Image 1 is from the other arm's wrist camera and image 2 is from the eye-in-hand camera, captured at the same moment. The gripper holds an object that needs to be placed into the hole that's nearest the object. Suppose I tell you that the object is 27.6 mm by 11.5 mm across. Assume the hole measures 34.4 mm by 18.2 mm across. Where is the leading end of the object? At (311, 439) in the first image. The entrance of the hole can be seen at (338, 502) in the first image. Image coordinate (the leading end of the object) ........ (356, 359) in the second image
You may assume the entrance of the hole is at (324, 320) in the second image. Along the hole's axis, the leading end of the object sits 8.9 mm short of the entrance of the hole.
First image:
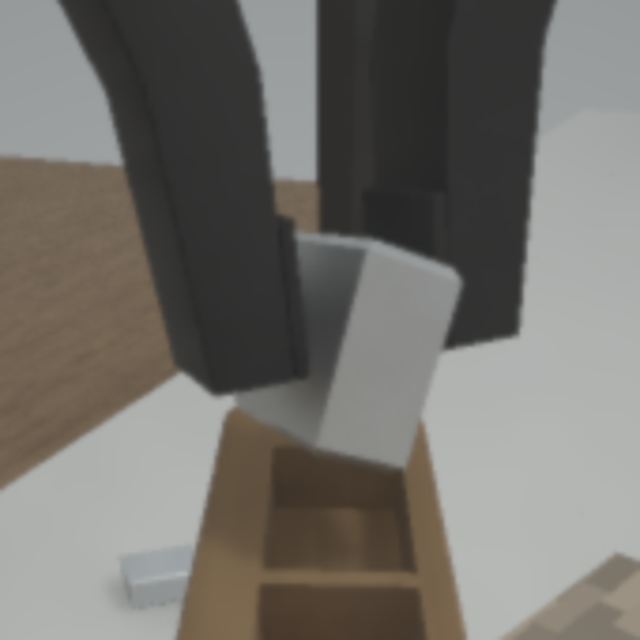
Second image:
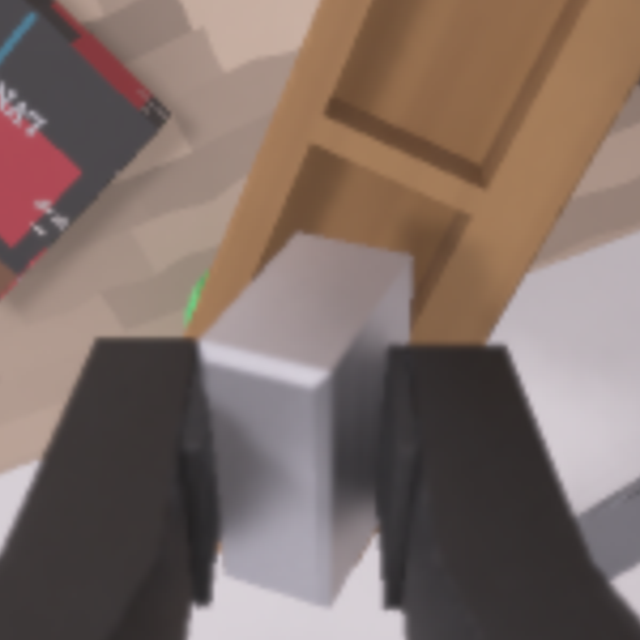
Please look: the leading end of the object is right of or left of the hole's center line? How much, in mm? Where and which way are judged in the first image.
3.6 mm left
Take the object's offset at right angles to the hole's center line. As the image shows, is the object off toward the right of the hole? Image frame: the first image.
No
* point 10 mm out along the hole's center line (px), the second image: (318, 360)
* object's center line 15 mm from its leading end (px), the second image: (295, 448)
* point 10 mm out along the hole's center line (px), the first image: (340, 427)
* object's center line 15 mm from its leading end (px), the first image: (345, 308)
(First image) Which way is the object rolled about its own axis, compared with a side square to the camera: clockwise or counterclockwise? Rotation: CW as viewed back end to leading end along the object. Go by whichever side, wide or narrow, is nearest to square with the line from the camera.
counterclockwise
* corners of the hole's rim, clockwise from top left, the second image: (310, 142), (472, 216), (336, 470), (193, 412)
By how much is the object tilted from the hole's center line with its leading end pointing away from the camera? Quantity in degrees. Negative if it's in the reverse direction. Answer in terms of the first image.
-16.8
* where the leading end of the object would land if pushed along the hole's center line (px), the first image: (310, 506)
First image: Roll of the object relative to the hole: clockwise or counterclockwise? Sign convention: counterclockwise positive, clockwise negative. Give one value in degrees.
22.0
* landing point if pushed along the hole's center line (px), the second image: (359, 323)
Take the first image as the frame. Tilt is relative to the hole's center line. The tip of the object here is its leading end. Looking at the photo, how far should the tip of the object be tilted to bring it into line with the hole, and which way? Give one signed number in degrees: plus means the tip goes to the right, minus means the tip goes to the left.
14.1°
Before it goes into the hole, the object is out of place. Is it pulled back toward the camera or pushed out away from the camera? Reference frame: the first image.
Pulled back
